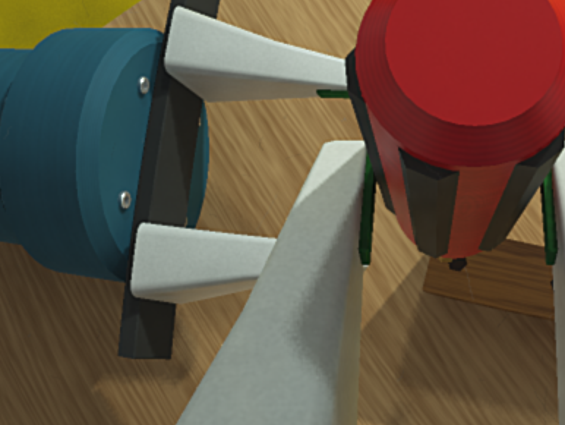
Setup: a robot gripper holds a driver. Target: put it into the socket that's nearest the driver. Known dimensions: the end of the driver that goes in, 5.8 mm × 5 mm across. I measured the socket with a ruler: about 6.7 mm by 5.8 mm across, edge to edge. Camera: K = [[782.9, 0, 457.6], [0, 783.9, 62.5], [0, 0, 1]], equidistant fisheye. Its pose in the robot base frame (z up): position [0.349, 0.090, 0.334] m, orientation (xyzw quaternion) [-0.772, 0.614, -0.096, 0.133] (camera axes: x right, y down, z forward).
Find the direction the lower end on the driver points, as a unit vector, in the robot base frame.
[-0.04, 0.04, -1.00]
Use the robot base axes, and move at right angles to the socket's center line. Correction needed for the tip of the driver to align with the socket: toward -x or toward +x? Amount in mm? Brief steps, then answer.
Move to the right ≈ 3.0 mm, along [0.23, -0.97, 0.00]
Move toward the bottom of the picture ≈ 1.0 mm, along [-0.97, -0.23, 0.00]
x: 3.0 × 0.23 + 1.0 × -0.97 = -0.3 mm
So: -x, 0.3 mm
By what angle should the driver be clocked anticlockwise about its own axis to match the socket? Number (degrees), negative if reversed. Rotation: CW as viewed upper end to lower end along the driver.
-13
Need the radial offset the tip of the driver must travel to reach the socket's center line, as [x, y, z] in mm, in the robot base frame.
[-0.3, -3.1, 0.0]
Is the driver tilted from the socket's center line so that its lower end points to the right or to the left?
left
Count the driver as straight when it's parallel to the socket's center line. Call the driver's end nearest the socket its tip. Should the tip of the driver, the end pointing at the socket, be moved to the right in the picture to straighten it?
Yes
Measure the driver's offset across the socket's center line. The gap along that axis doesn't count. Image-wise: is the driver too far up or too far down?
Too far up
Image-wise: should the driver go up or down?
Down
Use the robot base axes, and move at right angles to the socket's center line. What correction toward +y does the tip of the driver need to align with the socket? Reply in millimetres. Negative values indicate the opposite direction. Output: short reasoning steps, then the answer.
Move to the right ≈ 3.0 mm, along [0.23, -0.97, 0.00]
Move toward the bottom of the picture ≈ 1.0 mm, along [-0.97, -0.23, 0.00]
y: 3.0 × -0.97 + 1.0 × -0.23 = -3.1 mm
So: -3.1
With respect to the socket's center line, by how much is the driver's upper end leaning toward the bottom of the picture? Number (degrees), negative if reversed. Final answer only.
-2
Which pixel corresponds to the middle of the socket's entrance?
[457, 261]
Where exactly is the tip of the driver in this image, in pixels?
[446, 253]
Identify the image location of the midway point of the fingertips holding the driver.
[458, 148]
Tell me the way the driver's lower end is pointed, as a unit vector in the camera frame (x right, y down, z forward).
[-0.03, 0.35, 0.94]
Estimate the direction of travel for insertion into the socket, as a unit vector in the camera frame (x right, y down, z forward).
[0.01, 0.32, 0.95]
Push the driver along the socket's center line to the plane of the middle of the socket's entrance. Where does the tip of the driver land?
[447, 258]
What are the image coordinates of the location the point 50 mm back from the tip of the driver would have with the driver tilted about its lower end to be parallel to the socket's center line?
[439, 235]
